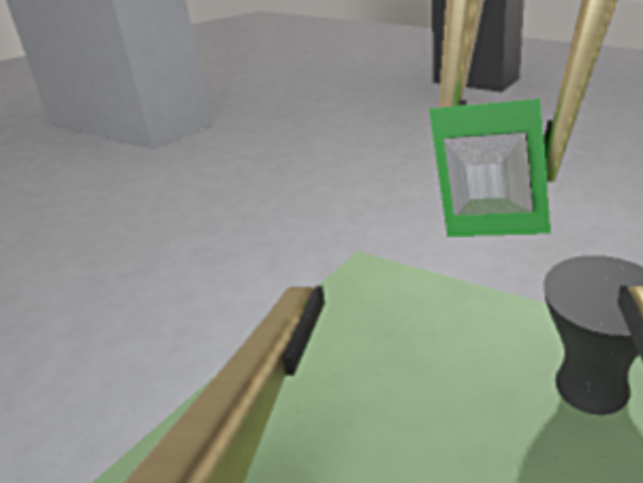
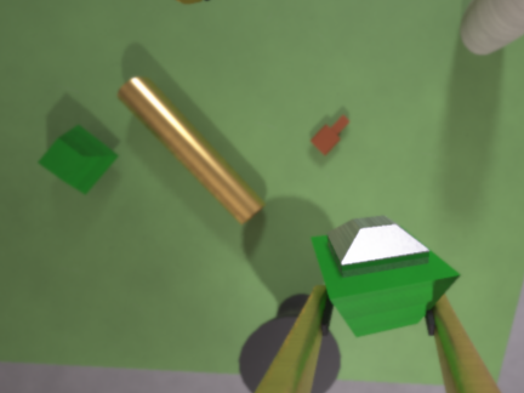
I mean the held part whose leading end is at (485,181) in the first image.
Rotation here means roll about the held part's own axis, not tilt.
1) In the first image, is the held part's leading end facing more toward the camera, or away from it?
Toward
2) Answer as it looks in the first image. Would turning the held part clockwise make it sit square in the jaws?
Yes
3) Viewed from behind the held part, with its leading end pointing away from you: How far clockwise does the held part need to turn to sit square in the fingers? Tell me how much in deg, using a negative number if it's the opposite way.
-18
